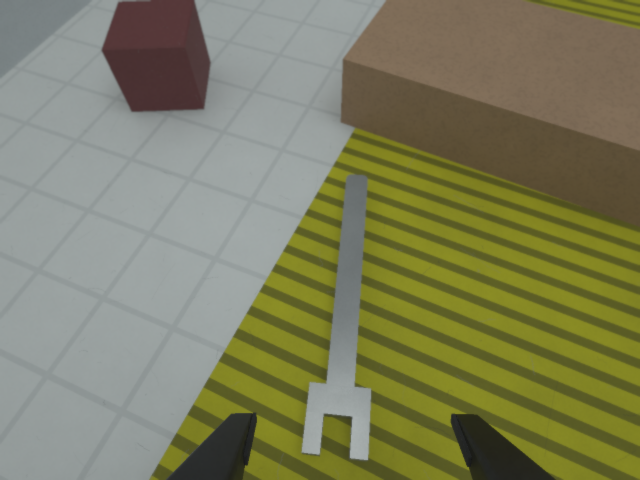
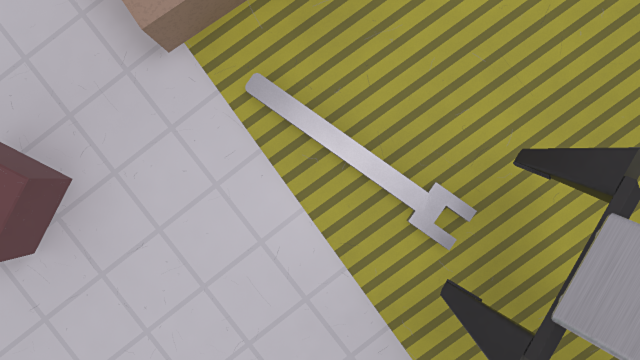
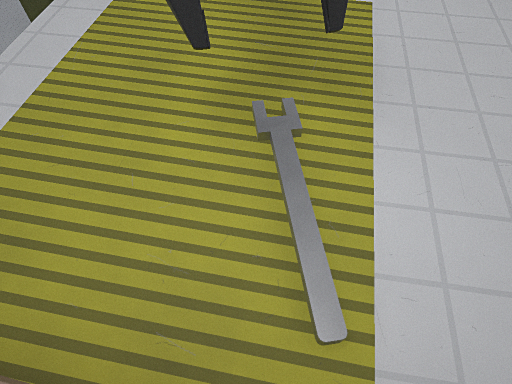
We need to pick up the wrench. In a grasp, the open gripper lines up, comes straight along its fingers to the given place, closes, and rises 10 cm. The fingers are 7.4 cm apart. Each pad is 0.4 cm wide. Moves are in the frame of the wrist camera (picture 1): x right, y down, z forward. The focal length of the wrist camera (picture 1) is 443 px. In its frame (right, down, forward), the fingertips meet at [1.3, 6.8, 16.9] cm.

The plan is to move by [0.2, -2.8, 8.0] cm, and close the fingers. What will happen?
It's held firmly, and lifts cleanly.
